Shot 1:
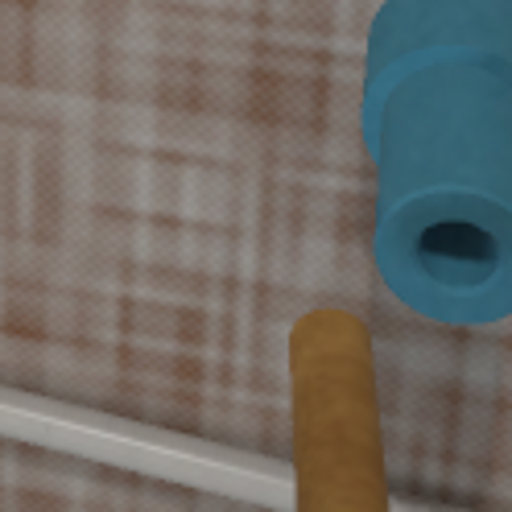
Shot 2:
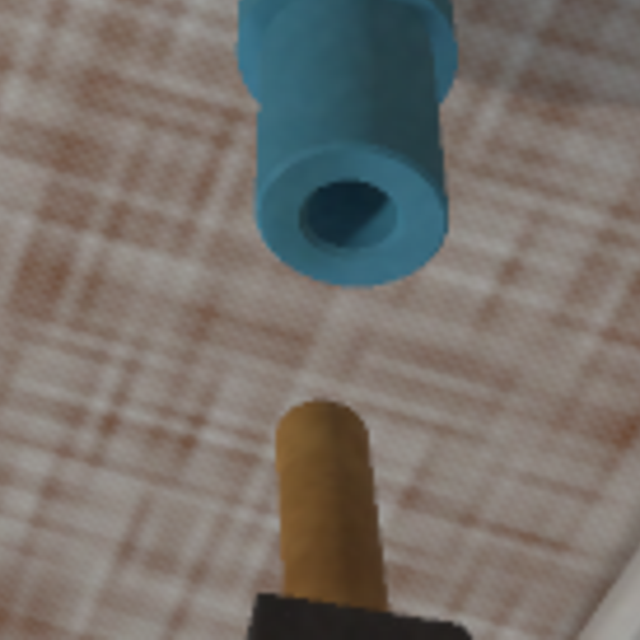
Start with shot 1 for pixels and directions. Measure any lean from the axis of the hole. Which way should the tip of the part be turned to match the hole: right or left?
Right
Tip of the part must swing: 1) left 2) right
2
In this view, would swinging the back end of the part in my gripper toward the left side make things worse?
No
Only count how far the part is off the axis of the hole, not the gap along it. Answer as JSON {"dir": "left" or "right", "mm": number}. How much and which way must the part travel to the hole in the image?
{"dir": "right", "mm": 10.3}
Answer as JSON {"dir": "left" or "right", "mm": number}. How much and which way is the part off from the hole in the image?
{"dir": "left", "mm": 10.3}
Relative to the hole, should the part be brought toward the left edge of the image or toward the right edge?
It should be brought toward the right edge.
